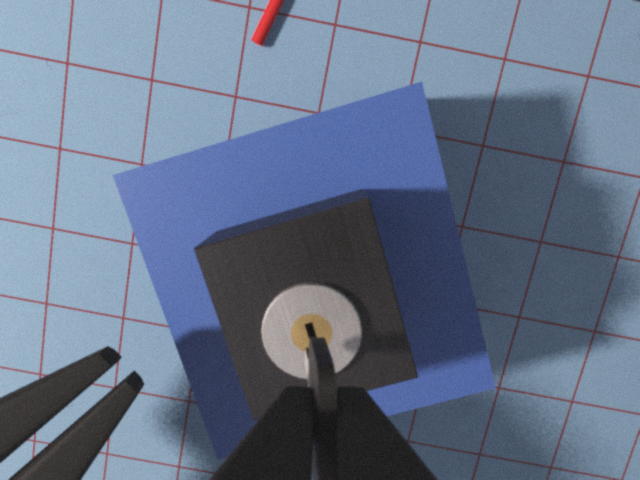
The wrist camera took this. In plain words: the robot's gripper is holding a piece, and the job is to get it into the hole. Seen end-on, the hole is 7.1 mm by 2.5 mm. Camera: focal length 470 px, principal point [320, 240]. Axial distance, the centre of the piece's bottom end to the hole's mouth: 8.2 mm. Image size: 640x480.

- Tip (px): [308, 354]
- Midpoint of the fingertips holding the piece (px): [324, 411]

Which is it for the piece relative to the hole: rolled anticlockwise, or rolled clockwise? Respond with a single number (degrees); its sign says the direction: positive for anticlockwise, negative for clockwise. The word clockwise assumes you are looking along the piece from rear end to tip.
-16.4
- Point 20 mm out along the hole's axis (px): [309, 362]

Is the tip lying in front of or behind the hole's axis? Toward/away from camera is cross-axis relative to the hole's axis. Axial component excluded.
Behind

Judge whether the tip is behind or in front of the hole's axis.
Behind

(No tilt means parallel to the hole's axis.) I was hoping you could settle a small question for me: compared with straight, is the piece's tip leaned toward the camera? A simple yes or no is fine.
No

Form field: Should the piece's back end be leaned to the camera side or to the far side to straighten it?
The back end should be leaned 6.4° to the far side.
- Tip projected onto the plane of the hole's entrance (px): [309, 343]
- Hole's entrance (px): [311, 333]

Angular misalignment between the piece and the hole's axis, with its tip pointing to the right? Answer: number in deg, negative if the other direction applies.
-5.5

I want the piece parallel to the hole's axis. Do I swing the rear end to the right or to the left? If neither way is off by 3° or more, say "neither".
Left
